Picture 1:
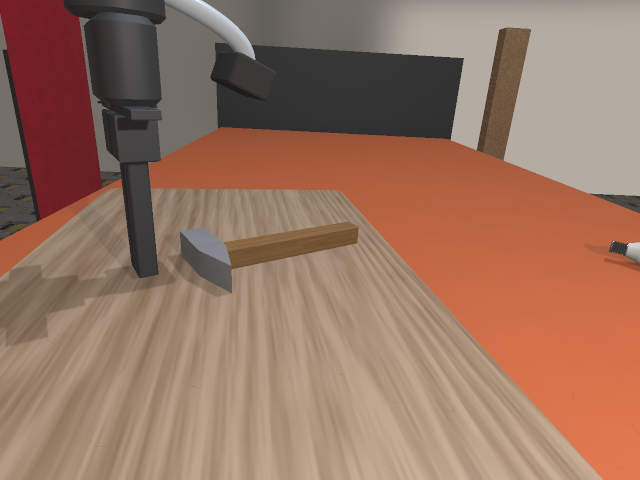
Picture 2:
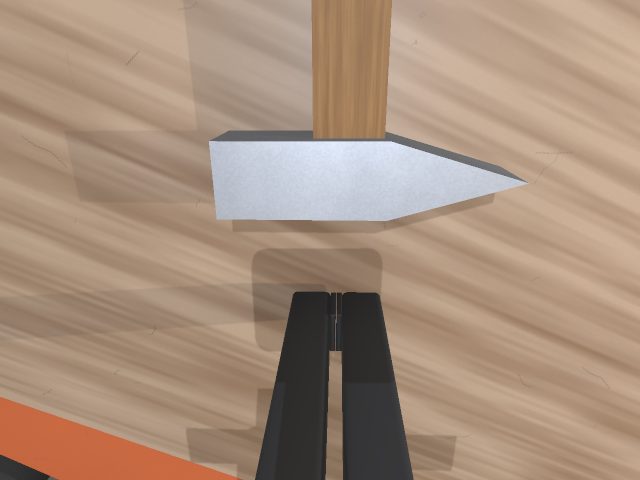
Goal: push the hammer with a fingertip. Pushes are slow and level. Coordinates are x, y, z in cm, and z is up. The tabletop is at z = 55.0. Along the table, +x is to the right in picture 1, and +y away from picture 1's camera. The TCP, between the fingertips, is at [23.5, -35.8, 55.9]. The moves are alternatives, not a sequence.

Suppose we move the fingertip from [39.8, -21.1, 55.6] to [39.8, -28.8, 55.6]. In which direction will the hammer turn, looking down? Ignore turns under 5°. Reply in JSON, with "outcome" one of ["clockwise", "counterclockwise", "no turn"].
{"outcome": "clockwise"}

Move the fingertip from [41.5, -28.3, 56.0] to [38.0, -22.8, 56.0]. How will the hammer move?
It slides, and turns counterclockwise by about 25° (seen from above).

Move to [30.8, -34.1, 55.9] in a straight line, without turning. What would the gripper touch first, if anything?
The hammer

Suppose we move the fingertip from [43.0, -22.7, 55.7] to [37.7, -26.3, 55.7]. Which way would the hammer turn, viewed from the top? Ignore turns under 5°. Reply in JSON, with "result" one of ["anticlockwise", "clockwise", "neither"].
{"result": "neither"}

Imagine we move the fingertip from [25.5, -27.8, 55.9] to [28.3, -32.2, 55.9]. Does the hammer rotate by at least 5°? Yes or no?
No

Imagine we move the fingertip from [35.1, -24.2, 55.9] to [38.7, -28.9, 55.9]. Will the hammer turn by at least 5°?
Yes.

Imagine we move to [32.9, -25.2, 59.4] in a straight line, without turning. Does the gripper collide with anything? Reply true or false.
true

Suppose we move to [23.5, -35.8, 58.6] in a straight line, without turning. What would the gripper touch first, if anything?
Nothing

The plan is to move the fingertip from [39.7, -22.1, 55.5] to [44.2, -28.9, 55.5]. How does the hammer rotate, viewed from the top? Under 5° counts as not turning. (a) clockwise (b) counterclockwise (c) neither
a

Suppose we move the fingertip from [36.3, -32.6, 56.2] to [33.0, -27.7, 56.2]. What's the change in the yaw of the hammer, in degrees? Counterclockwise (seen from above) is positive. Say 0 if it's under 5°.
33

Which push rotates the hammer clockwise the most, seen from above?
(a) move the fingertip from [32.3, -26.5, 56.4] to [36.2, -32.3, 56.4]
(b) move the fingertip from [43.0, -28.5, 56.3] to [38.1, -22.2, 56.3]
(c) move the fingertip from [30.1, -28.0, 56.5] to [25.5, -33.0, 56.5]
(a)
